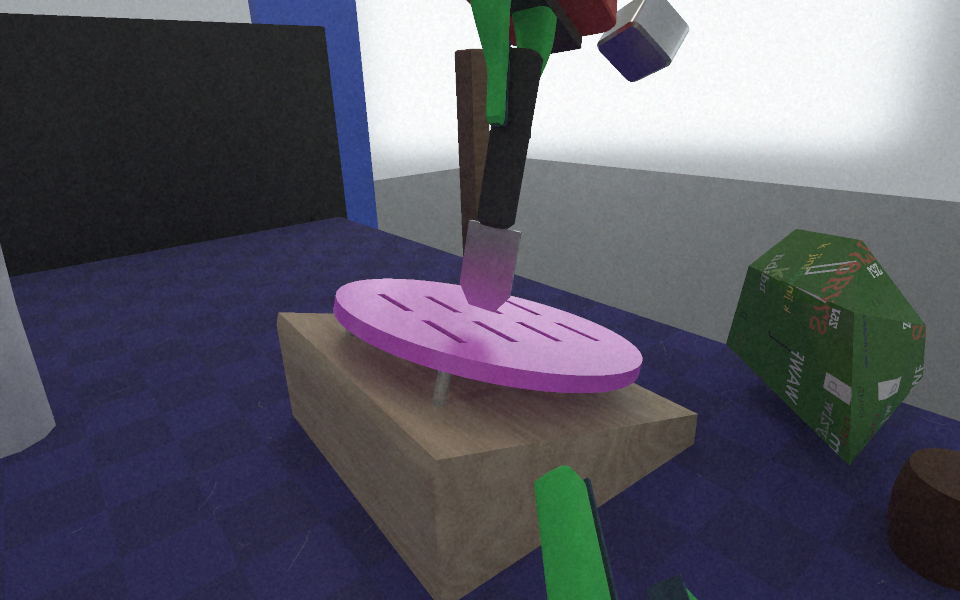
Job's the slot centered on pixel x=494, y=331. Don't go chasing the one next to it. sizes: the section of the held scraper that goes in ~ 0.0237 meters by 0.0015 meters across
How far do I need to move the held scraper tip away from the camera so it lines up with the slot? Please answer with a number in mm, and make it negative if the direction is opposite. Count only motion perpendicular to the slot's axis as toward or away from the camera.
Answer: -8.0
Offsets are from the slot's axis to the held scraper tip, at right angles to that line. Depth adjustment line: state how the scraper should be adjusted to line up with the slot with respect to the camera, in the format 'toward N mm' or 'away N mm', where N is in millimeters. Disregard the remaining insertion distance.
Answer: toward 8.0 mm
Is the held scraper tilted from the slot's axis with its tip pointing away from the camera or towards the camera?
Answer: away
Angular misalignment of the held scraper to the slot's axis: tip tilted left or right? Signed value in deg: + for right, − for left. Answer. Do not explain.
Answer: 2.6
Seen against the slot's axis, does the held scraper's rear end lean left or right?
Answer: left
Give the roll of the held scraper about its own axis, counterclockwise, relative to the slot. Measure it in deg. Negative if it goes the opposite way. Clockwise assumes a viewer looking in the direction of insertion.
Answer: 22.9
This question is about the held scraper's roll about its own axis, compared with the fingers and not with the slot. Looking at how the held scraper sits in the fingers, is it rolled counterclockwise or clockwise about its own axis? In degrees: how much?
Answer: 0.0 degrees
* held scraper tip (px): (481, 308)
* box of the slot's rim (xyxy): [471, 321, 518, 341]
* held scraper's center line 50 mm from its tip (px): (501, 188)
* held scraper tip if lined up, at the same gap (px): (497, 315)
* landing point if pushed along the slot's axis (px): (478, 322)
